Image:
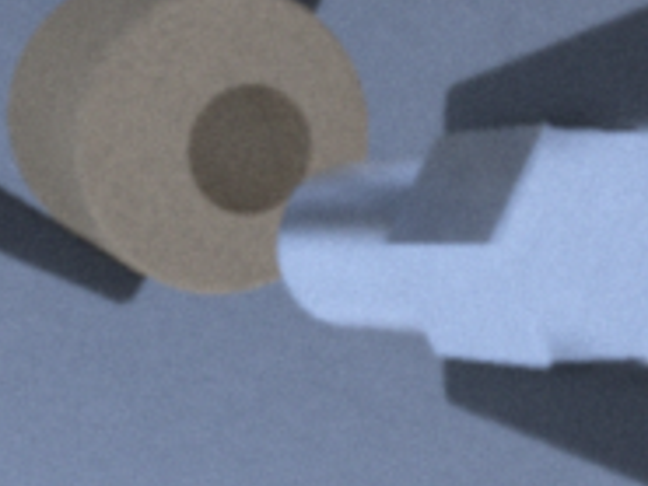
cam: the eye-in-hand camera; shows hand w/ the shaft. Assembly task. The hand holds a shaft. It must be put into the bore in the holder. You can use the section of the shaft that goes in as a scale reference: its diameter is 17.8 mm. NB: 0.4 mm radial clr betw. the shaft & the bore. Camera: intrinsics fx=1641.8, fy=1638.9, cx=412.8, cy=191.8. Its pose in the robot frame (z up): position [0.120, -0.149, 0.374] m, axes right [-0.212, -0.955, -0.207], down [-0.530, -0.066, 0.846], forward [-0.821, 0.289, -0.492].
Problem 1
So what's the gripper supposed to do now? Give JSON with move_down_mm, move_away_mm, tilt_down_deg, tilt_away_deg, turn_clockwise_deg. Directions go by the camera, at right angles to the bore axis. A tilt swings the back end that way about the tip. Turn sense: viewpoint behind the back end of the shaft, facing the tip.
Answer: {"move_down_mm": -6.7, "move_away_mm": 6.9, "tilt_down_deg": 11, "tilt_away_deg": 0, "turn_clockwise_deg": 0}
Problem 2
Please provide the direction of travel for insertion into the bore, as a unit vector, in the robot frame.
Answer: [-0.54, 0.71, -0.46]
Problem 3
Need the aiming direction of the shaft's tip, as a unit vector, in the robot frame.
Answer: [-0.60, 0.75, -0.29]
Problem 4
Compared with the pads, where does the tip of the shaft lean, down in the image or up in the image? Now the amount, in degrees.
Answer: 0°
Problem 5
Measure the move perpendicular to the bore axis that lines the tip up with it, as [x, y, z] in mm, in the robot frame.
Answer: [-2.5, -6.4, -6.8]
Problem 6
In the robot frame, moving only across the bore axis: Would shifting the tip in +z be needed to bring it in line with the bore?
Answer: No
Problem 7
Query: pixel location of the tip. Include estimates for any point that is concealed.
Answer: [345, 244]
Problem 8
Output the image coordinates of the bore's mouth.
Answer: [250, 149]
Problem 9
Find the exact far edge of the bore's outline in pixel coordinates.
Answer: [306, 171]
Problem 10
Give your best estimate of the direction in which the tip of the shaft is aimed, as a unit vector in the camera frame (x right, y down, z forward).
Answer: [-0.53, 0.03, 0.85]
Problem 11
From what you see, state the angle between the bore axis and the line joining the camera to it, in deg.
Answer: 23
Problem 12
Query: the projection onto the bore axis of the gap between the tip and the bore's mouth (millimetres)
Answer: 49.9
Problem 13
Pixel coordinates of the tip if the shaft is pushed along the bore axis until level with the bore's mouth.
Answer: [189, 178]
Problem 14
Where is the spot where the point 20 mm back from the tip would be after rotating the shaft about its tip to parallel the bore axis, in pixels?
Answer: [431, 280]
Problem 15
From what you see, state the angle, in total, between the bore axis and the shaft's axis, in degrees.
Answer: 11
